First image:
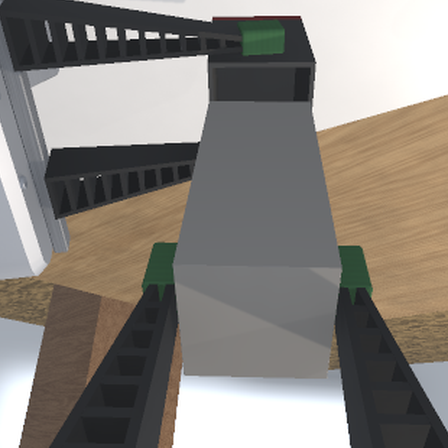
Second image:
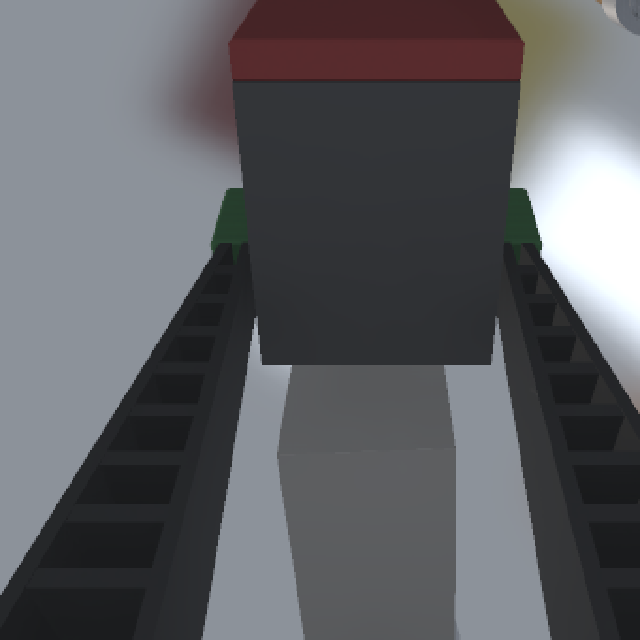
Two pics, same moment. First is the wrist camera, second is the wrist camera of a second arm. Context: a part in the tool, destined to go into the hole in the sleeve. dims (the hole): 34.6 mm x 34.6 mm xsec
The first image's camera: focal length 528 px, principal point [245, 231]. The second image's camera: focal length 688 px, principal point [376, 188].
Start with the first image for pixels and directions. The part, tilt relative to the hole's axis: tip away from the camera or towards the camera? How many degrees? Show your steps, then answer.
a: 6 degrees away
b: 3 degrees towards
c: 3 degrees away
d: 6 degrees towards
If it were straight, the part would be seen about 29° from end-on
It's seen about 26° from end-on
Its rear end leans 29 - 26 = 3° towards the camera, so its tip points away from the camera
=> c
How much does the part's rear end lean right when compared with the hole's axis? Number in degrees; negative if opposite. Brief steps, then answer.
Tip at [258, 147]
50 mm back along its center line: [257, 233]
If it were straight, that would be at [265, 240]
The difference has a component of 7.6 px left
At about 3.79 px/mm, that's 7.6 / 3.79 = 2.0 mm
Its rear end leans asin(2.0 / 50) = 2° that way, so its tip points right
=> -2
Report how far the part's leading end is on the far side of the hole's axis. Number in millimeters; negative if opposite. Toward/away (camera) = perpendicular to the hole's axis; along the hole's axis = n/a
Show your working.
The first image: tip at [258, 147], hole at [260, 112]
The second image: tip at [366, 389], hole at [376, 295]
Let g be the gap along the axis, d the offset away from the first image's camera, and s the offset to the right in the first image
s ≈ -1.7 mm
In the first image it looks 11.3 mm out along the axis: 0.43 g + 0.9 d + 0.01 s = 11.3
In the second image it looks 18.8 mm out along the axis: 0.8 g - 0.05 d - 0.6 s = 18.8
Solving: g = 22.3 mm, d = 1.9 mm
=> 1.9
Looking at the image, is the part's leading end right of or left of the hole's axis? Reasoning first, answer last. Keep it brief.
Tip at [258, 147], hole at [260, 112]
Gap along the axis ≈ 22.4 mm
Pushed straight in, it lands at [256, 117]
Its miss has a component of 4.5 px left
Scale that way ≈ 2.69 px/mm
Offset = 4.5 / 2.69 = 1.7 mm
=> Left
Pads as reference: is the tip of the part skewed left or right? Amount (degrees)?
0 degrees
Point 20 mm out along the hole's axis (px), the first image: [263, 138]
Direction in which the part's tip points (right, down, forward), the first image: [0.03, -0.58, 0.81]
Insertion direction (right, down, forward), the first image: [-0.02, -0.62, 0.79]
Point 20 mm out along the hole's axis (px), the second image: [376, 374]
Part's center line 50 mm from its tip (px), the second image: [378, 554]
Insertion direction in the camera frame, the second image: [0.00, -0.88, -0.47]
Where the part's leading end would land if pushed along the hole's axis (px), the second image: [366, 300]
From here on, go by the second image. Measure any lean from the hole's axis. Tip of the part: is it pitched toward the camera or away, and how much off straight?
Away, 3°
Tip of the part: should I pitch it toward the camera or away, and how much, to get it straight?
Toward, 3°
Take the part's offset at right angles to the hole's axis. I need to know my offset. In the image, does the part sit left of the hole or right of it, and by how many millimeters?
Left of it, 2.0 mm
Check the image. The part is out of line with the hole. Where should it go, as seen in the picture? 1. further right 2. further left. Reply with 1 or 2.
1
